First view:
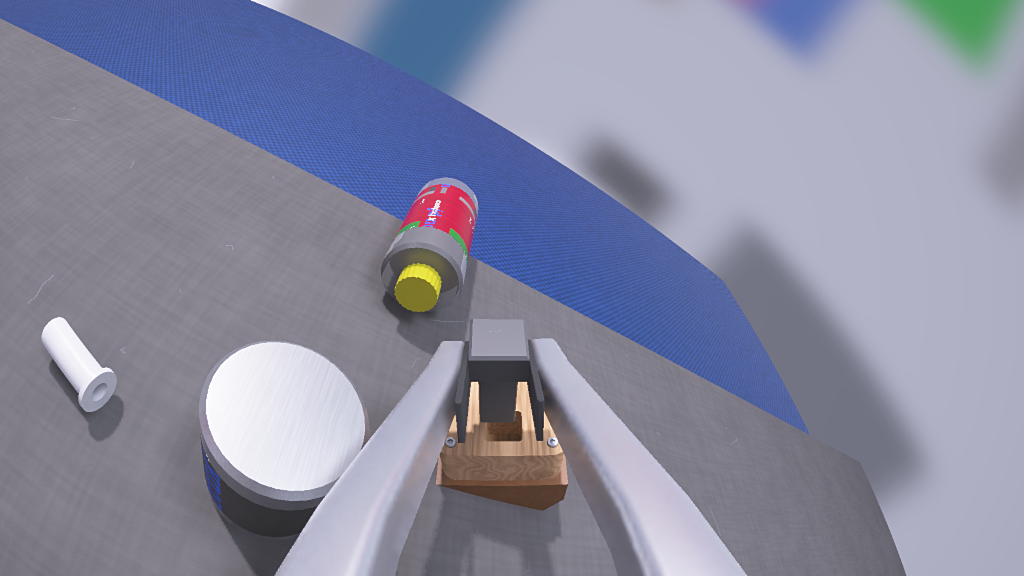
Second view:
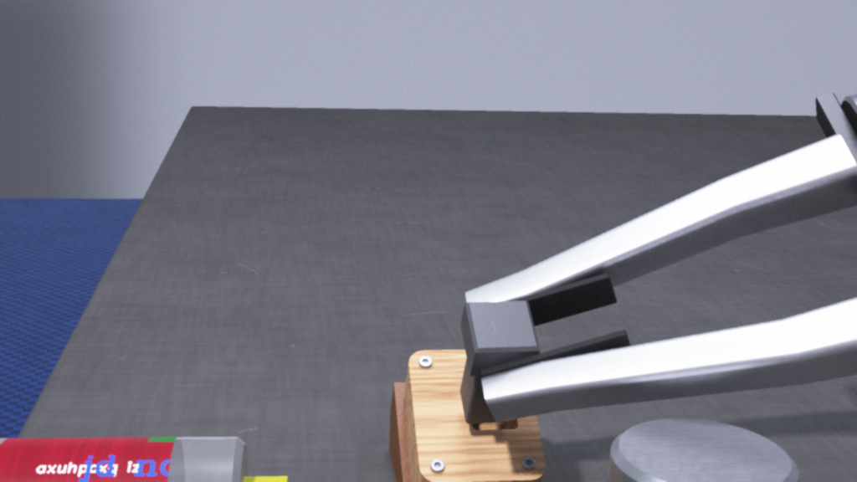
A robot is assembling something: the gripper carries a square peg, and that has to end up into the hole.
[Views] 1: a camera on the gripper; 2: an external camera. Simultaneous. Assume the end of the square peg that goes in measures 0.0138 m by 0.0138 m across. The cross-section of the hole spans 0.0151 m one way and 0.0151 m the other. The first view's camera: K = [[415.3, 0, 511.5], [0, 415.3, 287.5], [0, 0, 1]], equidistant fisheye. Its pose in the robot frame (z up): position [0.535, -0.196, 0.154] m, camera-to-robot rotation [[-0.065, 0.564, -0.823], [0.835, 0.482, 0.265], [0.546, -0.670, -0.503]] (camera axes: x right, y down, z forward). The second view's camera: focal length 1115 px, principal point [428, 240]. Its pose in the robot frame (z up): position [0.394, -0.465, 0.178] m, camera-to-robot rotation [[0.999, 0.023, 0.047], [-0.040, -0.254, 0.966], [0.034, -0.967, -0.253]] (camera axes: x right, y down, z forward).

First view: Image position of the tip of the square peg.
[496, 408]

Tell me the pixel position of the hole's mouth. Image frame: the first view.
[503, 425]

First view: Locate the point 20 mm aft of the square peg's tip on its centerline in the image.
[497, 376]

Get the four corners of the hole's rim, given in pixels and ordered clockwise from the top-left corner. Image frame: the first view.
[485, 410], [521, 410], [522, 441], [484, 441]

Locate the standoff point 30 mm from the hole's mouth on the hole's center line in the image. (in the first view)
[503, 378]

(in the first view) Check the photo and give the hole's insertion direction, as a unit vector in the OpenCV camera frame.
[-0.01, 0.79, 0.61]

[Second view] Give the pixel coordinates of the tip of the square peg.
[483, 405]

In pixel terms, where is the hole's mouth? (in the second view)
[492, 409]

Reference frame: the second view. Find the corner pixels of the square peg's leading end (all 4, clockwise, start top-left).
[459, 388], [501, 386], [508, 422], [465, 424]

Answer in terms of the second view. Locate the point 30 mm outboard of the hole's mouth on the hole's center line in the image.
[506, 354]

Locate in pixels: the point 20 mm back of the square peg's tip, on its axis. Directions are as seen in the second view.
[492, 366]

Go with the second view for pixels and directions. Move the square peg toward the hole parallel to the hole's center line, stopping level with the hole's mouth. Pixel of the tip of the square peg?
[481, 416]

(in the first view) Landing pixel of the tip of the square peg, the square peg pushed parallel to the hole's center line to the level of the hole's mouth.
[497, 417]

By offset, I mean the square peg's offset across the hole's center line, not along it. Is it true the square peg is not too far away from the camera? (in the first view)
No

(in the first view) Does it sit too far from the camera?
Yes.

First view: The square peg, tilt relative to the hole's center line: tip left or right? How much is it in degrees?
left, 2°

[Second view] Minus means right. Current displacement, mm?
3.2 mm

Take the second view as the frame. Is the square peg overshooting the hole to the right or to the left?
left
